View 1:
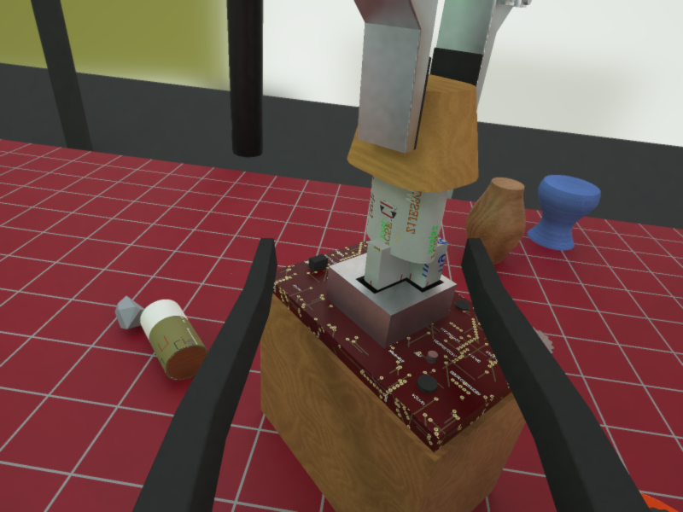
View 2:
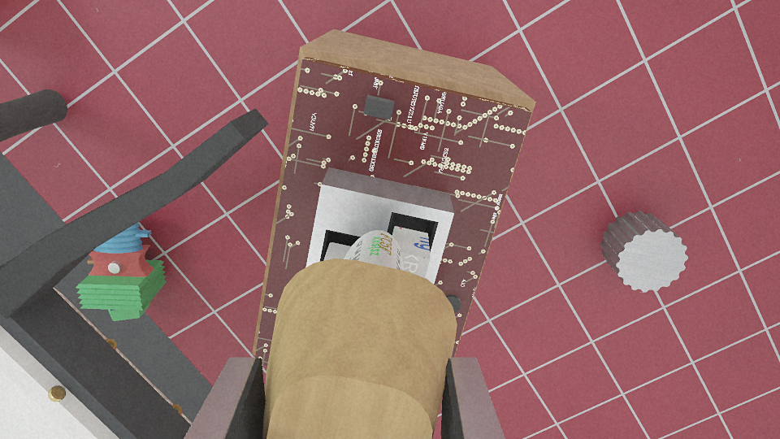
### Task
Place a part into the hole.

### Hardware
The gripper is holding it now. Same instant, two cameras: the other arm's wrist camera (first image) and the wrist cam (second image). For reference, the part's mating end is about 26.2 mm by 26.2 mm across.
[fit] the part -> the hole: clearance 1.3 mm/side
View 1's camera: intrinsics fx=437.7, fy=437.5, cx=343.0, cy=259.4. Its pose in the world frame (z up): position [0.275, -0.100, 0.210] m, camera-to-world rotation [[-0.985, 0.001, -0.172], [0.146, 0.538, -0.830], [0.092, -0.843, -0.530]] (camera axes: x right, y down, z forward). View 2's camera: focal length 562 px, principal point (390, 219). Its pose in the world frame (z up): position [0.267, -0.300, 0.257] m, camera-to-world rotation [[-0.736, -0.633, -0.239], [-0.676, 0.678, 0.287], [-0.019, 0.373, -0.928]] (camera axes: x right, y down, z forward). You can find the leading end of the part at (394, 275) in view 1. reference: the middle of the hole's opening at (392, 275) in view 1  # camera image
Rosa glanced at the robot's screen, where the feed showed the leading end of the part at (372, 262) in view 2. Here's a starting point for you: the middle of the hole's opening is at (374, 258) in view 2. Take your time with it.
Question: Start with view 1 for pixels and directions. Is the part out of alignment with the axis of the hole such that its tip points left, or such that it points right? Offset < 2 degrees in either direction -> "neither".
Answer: neither

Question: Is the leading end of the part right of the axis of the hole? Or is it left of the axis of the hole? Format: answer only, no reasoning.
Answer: right

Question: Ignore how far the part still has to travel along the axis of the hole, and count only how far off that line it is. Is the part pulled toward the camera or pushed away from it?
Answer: pulled

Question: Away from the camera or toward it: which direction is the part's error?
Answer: Toward the camera.
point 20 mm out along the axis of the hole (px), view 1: (400, 232)
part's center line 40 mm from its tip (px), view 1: (408, 183)
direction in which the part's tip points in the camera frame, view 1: [-0.07, 0.85, 0.53]
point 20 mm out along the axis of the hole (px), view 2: (370, 293)
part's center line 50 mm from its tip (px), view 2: (357, 367)
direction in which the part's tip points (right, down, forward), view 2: [0.03, -0.35, 0.94]
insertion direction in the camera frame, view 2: [0.02, -0.37, 0.93]
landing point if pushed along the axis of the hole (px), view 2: (372, 262)
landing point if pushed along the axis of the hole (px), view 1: (394, 276)
